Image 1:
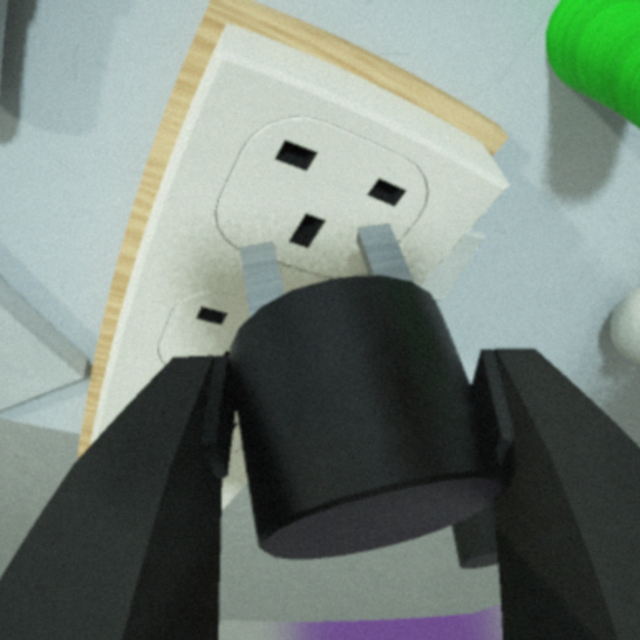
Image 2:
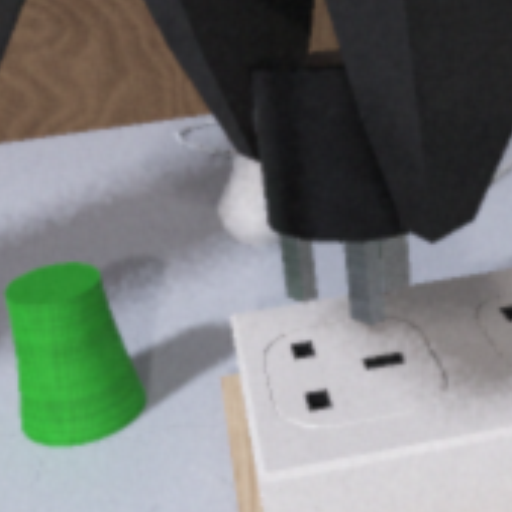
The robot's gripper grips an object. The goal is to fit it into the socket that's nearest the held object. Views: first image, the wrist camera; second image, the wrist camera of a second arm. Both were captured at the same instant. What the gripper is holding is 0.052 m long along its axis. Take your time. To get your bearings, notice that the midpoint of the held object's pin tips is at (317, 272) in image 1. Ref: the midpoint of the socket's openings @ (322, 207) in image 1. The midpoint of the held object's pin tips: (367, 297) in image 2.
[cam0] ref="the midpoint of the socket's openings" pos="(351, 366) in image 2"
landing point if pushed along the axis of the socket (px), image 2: (373, 363)
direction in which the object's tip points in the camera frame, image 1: [-0.21, -0.86, 0.46]
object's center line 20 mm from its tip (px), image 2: (359, 209)

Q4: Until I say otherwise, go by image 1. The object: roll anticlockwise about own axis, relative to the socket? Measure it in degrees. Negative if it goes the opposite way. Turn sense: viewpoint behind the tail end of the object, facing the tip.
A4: +30
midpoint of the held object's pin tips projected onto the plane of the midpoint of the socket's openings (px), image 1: (311, 223)

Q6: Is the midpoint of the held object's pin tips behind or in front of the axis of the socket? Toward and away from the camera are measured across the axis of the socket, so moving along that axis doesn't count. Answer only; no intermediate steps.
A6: behind

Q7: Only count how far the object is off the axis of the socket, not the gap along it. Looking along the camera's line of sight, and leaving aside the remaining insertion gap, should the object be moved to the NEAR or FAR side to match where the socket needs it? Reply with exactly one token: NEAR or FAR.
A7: NEAR
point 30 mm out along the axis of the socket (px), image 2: (339, 246)

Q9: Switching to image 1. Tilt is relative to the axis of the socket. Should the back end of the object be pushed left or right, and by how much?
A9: Left, 6°

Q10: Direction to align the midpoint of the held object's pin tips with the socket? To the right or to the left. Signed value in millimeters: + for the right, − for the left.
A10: +2.9

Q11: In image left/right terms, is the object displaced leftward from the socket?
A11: Yes
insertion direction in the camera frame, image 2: [0.09, 0.90, 0.42]
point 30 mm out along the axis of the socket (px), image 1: (337, 302)

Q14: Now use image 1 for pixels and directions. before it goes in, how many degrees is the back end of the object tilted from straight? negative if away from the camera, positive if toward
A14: -6°

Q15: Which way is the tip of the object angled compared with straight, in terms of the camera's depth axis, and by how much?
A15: Toward the camera, 6°
